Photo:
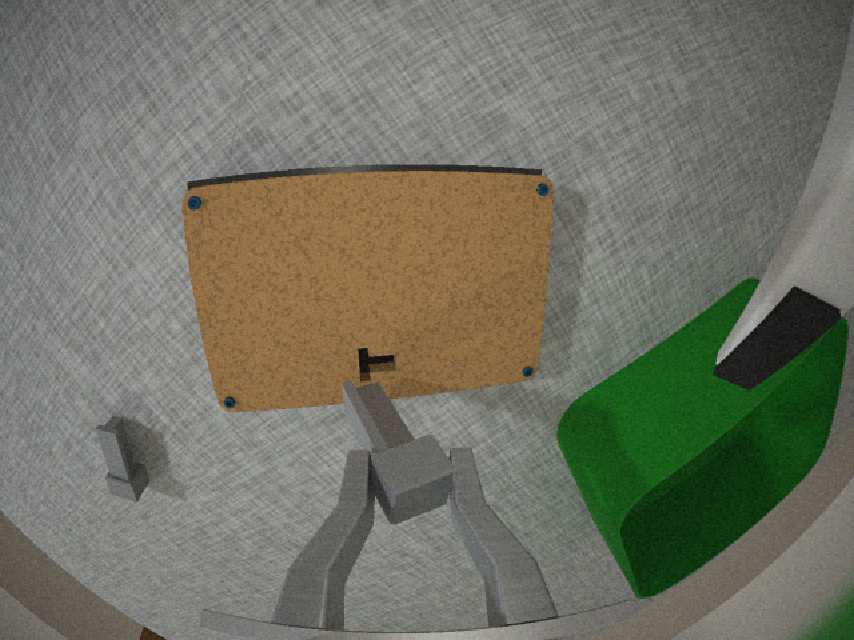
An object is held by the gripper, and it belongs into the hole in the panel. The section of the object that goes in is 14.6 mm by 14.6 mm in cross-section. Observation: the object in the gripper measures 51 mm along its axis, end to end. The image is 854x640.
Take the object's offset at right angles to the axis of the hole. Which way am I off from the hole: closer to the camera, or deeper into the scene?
Deeper into the scene.
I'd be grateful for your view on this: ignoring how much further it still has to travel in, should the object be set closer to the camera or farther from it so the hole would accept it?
closer
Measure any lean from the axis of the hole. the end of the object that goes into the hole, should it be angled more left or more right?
right
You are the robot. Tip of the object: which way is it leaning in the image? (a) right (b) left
b
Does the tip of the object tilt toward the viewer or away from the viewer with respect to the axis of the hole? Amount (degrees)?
Toward, 14.6°
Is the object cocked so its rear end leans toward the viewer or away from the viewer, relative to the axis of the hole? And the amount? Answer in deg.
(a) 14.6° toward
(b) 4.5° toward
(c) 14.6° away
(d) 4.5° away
c
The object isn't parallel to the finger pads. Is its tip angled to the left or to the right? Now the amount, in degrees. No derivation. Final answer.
Left, 25.6°
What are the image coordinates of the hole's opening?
(377, 364)
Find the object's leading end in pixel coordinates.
(361, 392)
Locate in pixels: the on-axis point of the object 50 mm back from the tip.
(420, 496)
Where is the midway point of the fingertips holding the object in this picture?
(410, 463)
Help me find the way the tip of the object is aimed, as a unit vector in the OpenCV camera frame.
[-0.47, -0.51, 0.72]
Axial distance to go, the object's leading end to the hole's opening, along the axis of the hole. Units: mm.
8 mm
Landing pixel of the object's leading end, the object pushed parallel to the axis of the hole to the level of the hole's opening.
(359, 382)
